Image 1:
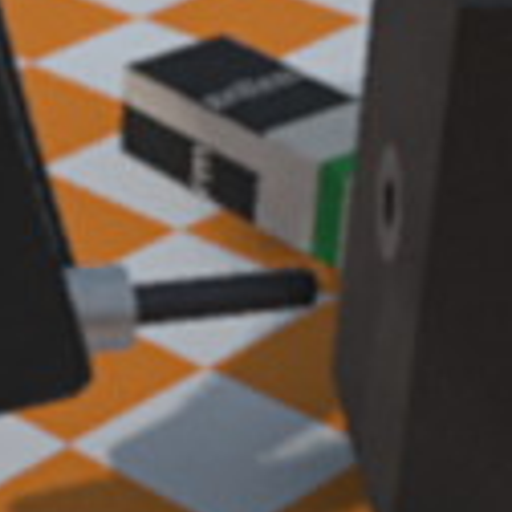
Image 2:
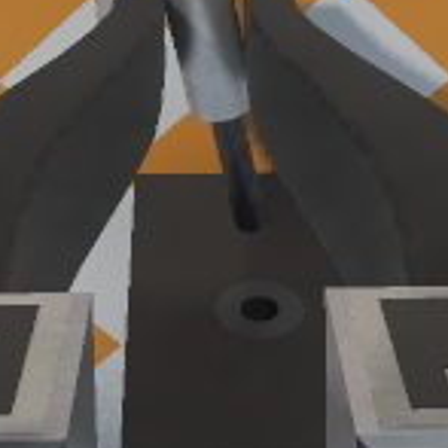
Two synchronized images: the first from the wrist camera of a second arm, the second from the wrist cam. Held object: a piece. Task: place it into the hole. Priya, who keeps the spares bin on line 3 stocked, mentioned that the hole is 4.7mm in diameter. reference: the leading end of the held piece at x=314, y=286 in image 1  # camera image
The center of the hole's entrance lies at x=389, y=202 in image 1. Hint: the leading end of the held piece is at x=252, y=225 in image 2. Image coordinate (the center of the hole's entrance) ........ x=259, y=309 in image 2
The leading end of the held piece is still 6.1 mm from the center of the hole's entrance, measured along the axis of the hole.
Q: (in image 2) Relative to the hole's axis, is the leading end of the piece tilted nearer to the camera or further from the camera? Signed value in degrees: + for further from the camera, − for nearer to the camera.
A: -1
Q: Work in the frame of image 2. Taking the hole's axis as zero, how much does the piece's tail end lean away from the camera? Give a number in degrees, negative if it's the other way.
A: 1
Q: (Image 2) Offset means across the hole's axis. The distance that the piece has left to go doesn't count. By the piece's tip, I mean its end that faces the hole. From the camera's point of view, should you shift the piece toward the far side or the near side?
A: The near side
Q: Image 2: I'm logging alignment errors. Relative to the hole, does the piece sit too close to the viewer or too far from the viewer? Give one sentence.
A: It sits too far from the viewer.
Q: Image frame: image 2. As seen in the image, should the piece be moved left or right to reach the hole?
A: Right
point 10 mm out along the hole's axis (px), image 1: x=278, y=202
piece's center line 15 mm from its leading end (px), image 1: x=156, y=303
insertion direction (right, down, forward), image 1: [1.00, 0.01, -0.03]
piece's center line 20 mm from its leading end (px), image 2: x=219, y=88
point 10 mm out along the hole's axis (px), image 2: x=259, y=241
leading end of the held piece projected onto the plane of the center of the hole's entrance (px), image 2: x=252, y=265
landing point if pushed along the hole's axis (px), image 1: x=380, y=287
